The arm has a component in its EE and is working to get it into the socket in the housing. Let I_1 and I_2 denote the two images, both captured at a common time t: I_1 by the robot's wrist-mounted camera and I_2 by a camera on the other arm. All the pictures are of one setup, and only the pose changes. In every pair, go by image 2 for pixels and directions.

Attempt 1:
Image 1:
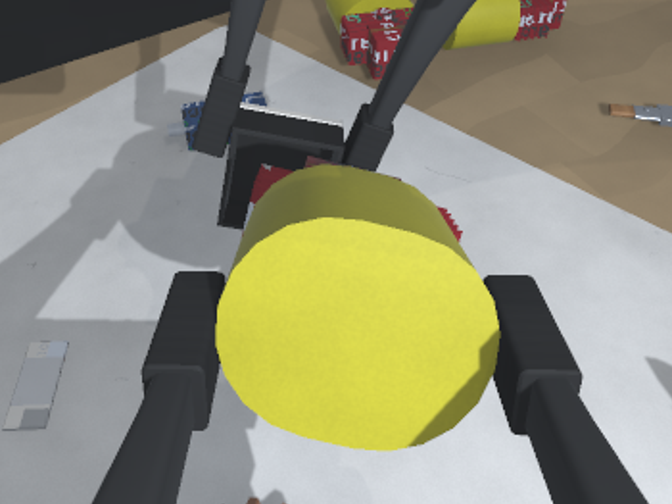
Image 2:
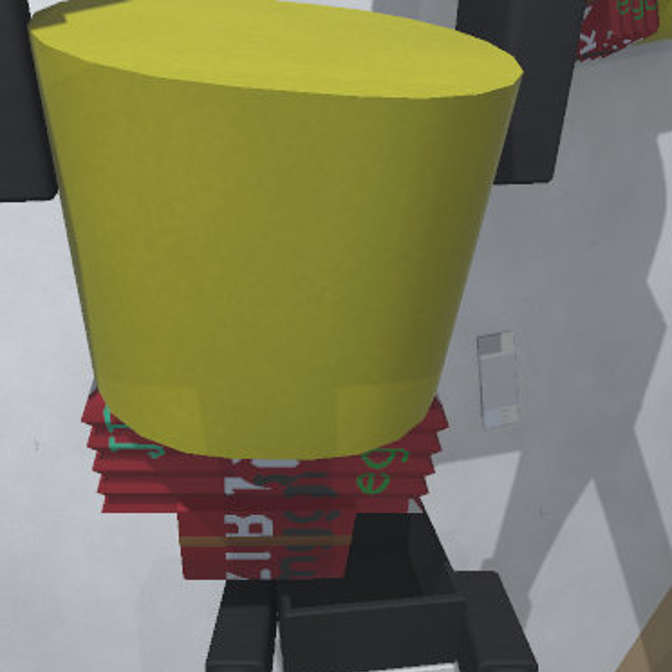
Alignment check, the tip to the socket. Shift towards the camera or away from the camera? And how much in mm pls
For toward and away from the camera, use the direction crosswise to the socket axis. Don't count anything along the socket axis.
Away, 3 mm
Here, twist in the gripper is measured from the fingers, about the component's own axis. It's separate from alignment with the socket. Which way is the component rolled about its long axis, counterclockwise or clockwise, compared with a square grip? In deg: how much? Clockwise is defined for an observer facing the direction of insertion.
Clockwise, 13 deg
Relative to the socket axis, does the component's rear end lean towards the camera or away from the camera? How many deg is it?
Towards, 12 deg
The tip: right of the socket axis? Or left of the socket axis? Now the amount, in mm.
Left, 19 mm
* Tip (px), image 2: (263, 520)
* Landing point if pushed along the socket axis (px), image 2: (265, 555)

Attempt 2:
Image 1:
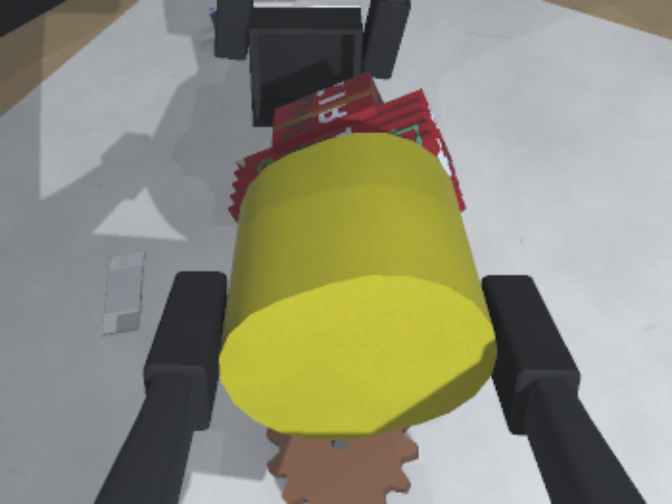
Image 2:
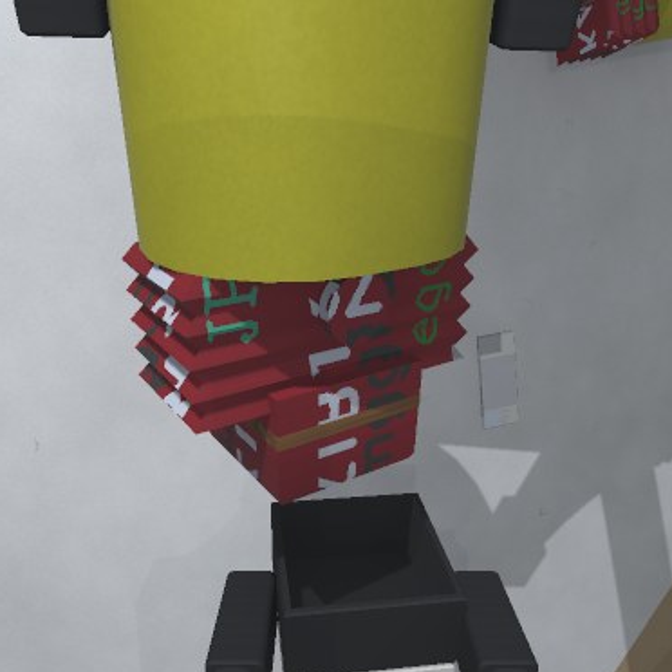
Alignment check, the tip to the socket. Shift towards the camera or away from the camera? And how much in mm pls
0 mm
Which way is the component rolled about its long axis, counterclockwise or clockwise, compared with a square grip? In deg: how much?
Counterclockwise, 25 deg
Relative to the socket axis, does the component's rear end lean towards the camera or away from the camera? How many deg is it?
0 deg
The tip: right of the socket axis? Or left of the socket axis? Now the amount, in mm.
Left, 11 mm
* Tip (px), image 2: (307, 446)
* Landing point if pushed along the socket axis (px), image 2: (306, 542)

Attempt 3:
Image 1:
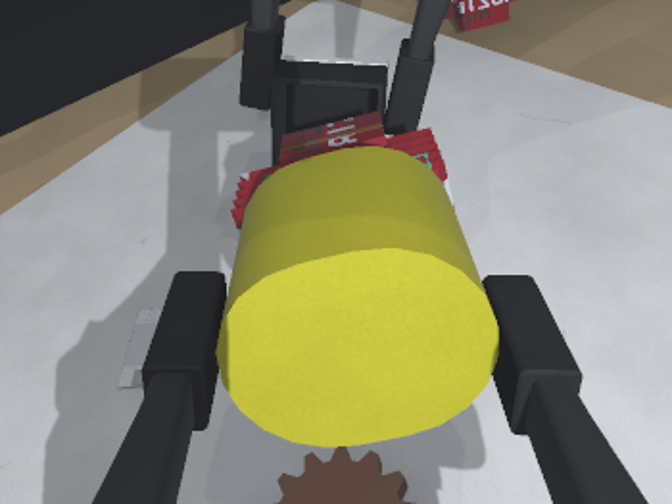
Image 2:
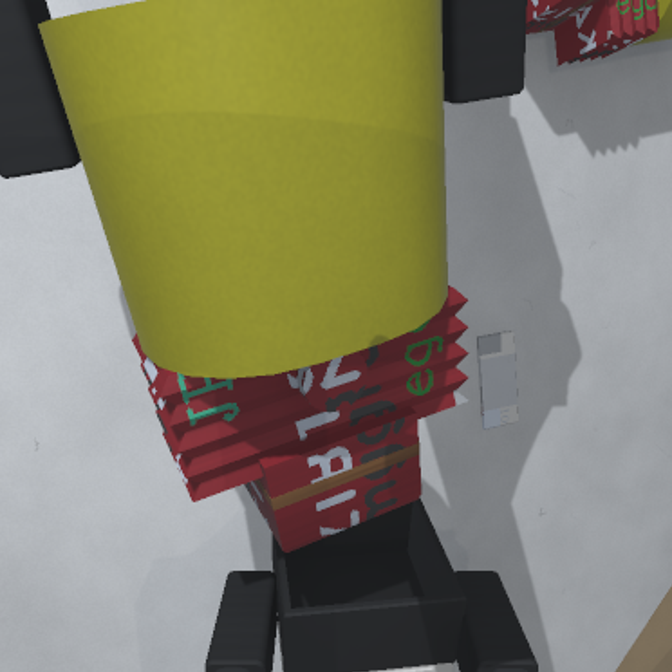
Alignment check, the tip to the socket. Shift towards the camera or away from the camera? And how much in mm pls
Towards, 2 mm
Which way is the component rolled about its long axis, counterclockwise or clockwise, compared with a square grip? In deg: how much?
Counterclockwise, 16 deg
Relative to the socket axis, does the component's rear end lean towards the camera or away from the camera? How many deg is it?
Towards, 4 deg
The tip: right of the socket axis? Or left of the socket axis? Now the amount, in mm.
Left, 8 mm
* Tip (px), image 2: (324, 487)
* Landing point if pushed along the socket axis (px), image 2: (323, 536)

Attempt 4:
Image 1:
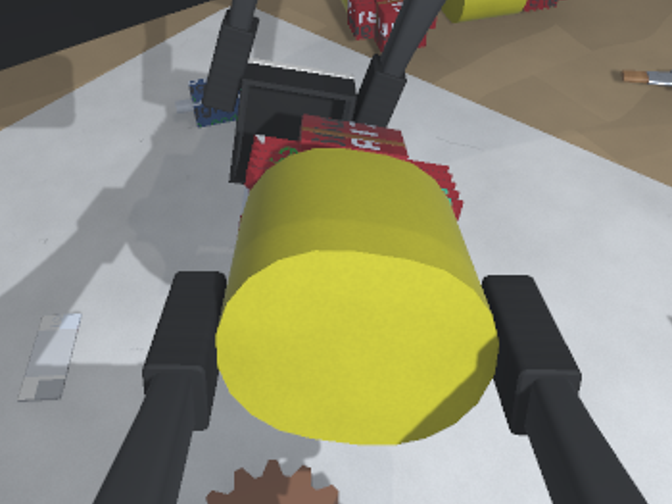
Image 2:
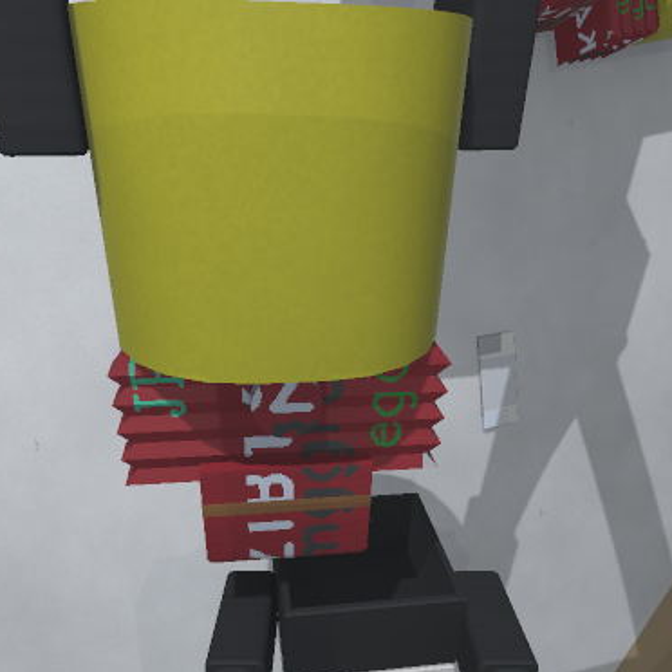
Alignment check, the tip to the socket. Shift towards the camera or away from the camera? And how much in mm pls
Away, 2 mm
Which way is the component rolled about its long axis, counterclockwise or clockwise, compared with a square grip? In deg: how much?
Clockwise, 9 deg
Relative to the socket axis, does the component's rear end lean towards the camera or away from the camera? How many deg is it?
0 deg
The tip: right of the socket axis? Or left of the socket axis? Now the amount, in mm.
Left, 16 mm
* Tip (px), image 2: (282, 511)
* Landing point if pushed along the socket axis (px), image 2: (283, 549)
